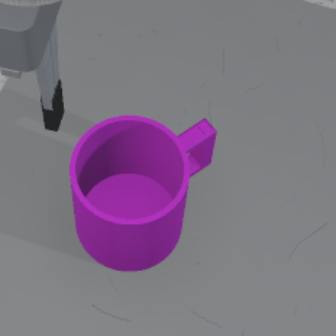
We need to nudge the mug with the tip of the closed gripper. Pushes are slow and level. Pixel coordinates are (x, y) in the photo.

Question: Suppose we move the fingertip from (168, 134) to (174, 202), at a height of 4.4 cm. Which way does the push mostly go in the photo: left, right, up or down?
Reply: down

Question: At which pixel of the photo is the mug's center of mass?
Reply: (136, 194)

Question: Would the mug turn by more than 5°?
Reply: Yes
